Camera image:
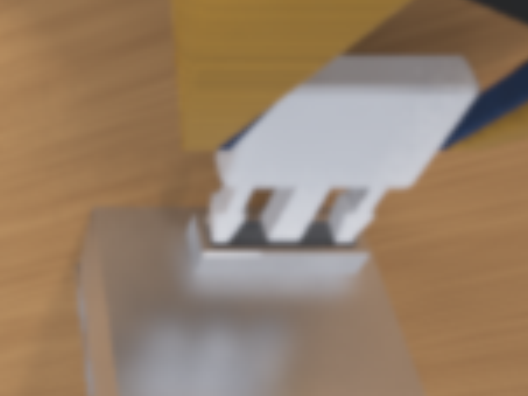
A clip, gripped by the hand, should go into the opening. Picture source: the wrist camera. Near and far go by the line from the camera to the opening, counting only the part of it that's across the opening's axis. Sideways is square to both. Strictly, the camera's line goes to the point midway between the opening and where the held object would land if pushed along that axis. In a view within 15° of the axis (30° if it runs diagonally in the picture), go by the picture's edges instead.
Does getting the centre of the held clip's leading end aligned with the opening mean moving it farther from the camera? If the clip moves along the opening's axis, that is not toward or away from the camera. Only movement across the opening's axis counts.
Yes
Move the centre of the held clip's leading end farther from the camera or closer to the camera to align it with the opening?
Farther
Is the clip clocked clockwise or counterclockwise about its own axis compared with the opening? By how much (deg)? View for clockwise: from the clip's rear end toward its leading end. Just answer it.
0 degrees
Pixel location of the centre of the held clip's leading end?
(278, 230)
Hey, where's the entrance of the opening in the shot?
(280, 233)
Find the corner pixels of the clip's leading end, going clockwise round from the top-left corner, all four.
(207, 218), (342, 218), (351, 242), (213, 242)
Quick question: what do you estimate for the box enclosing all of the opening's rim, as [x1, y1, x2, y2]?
[204, 220, 358, 247]
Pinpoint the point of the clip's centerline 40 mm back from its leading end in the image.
(367, 72)
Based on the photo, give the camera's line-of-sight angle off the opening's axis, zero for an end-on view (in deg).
43 degrees
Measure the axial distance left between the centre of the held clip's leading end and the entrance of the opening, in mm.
11.3 mm
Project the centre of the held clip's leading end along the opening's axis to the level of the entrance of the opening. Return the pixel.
(259, 264)
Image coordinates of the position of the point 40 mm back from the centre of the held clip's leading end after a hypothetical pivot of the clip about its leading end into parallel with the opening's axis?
(367, 70)
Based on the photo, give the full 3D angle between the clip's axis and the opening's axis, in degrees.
1 degree
